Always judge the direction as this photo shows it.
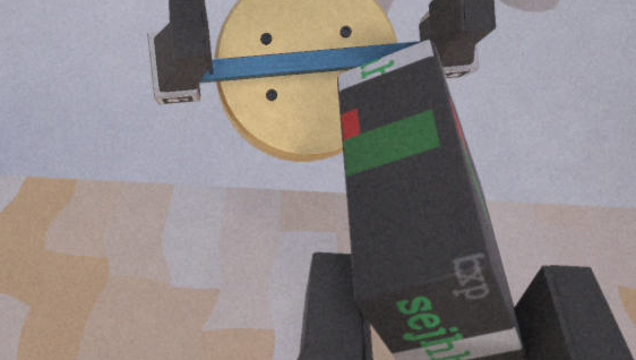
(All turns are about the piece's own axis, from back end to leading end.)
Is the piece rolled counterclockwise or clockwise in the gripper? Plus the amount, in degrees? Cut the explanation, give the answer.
Counterclockwise, 30°
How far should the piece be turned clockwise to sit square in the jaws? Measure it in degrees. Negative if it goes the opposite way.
30
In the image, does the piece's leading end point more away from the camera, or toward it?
Away
